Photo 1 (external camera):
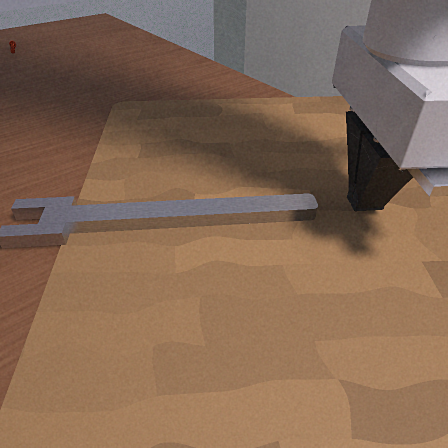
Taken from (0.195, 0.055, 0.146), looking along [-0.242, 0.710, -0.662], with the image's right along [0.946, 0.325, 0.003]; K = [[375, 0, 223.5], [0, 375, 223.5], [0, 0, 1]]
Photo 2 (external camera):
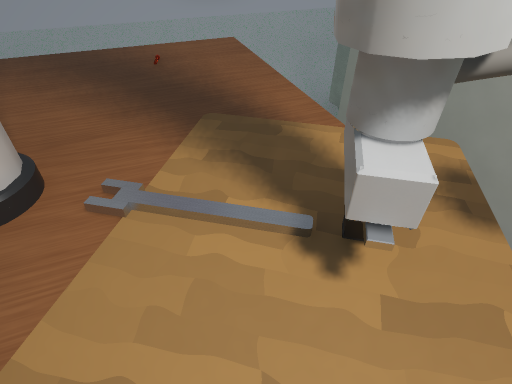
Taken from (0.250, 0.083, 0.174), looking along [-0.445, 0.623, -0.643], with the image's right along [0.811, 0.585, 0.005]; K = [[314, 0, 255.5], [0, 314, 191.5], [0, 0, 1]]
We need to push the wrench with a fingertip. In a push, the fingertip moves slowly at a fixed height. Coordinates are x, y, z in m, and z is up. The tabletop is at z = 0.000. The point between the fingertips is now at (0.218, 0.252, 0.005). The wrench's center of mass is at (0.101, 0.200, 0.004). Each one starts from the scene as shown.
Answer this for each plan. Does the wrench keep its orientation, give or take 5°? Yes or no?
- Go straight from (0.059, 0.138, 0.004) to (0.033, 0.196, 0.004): No
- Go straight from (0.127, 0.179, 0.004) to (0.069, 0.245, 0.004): No
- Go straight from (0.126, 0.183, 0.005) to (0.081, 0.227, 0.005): No
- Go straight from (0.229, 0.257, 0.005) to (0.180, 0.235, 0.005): Yes
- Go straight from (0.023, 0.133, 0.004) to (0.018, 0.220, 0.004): No
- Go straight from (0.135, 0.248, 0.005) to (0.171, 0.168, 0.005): No
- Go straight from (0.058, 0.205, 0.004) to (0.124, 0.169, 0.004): No
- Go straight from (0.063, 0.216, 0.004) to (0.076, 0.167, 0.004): No
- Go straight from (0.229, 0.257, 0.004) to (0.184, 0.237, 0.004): Yes
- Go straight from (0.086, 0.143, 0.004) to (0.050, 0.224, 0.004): No
